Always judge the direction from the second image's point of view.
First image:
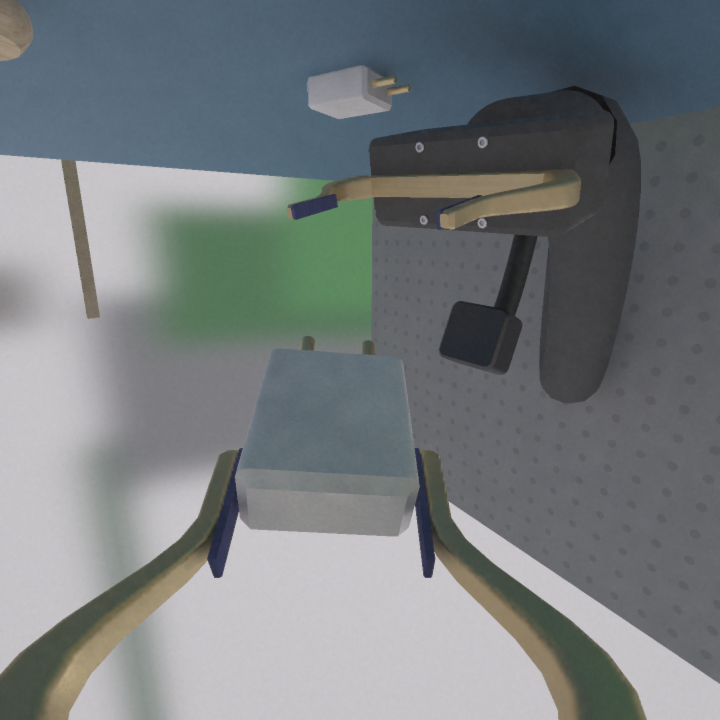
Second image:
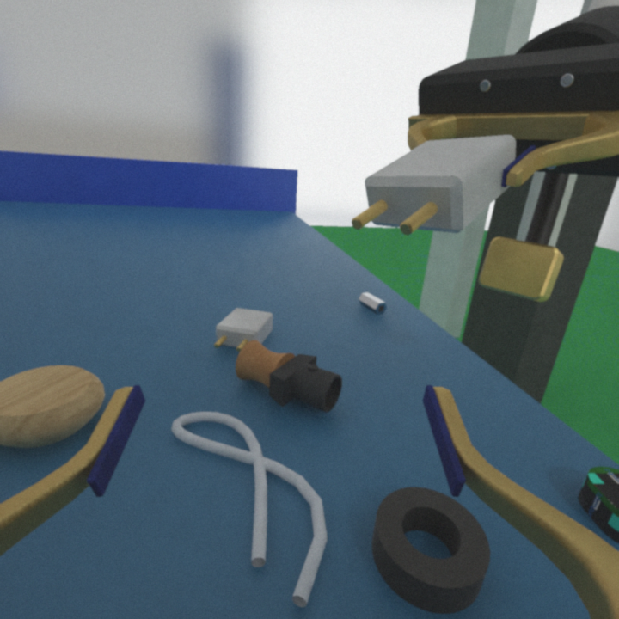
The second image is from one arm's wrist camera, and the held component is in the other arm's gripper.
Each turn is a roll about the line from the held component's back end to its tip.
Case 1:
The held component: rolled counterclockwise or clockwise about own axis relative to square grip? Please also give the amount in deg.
Counterclockwise, 5°

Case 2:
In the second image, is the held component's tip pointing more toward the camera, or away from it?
Toward

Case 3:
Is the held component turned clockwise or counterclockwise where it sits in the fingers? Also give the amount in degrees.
Counterclockwise, 5°
